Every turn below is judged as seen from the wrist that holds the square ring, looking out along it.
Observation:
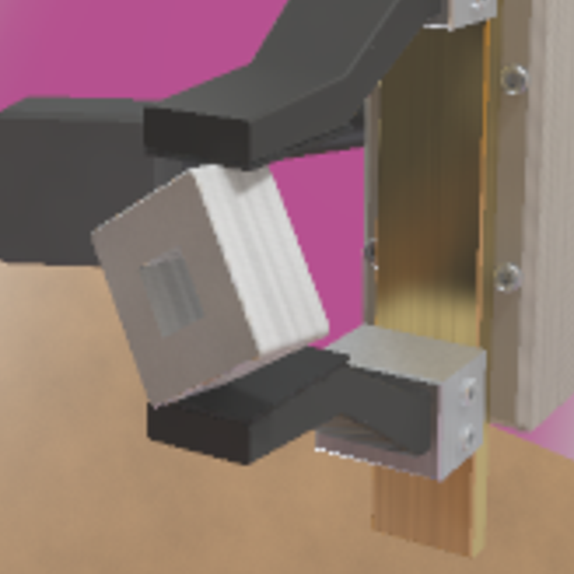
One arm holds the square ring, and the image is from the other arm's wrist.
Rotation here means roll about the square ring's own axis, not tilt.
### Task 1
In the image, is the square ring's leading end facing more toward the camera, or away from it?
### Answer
toward

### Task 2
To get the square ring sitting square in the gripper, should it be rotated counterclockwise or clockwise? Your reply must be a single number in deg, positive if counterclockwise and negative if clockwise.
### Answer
+32

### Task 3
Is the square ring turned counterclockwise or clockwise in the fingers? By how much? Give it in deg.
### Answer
clockwise, 32°
